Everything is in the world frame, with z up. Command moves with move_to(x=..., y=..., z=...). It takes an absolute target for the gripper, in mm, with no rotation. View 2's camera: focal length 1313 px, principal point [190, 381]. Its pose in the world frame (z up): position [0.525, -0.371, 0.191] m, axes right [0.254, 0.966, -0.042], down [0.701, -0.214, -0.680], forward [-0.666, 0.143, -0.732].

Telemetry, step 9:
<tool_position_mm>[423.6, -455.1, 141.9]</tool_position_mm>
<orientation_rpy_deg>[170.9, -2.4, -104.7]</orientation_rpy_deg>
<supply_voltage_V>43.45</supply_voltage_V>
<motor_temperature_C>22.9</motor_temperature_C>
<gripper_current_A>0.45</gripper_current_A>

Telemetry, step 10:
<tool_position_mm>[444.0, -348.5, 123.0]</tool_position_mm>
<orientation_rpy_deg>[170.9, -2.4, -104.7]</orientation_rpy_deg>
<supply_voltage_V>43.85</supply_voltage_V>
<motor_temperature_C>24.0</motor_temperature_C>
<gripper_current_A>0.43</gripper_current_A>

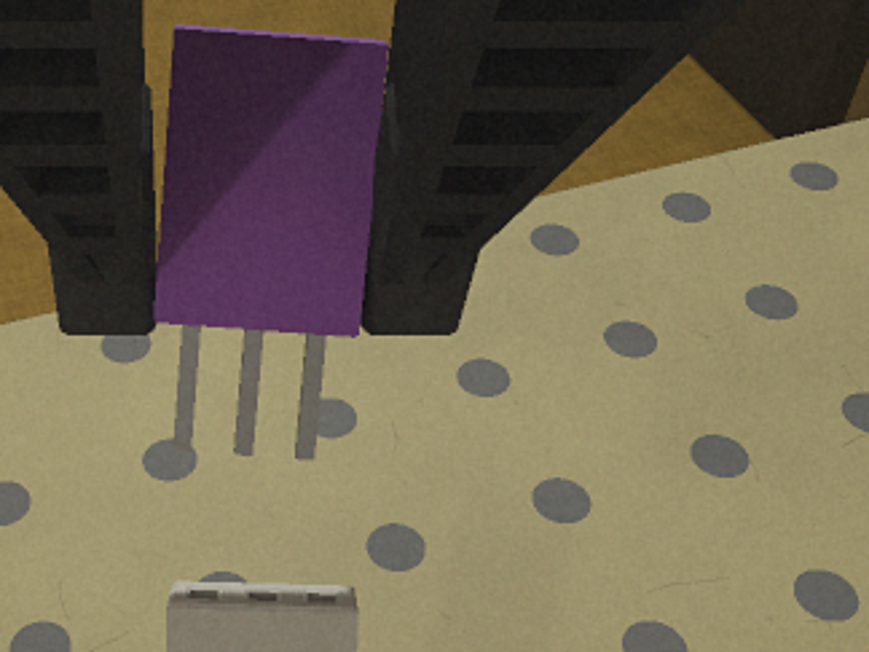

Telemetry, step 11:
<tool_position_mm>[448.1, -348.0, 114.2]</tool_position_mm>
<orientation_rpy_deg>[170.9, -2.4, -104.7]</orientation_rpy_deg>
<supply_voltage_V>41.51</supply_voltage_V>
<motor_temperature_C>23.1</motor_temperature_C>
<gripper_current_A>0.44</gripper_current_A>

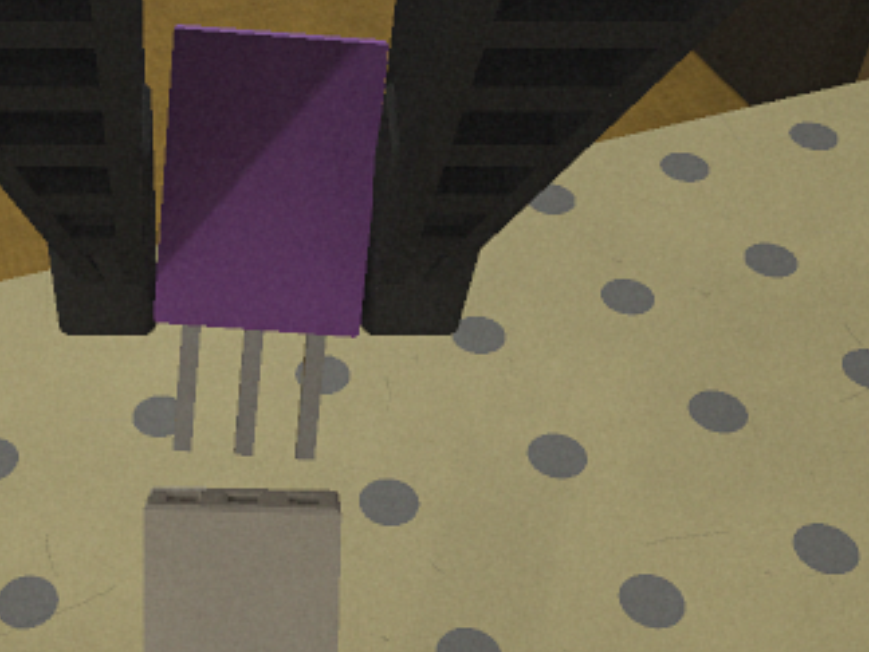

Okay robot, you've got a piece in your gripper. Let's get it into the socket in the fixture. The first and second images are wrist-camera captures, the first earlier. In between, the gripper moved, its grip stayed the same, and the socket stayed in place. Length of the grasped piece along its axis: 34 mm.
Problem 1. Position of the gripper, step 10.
[444.0, -348.5, 123.0]

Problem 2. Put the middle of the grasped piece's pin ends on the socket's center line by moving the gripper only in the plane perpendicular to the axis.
move_to(x=448.1, y=-348.0, z=114.2)
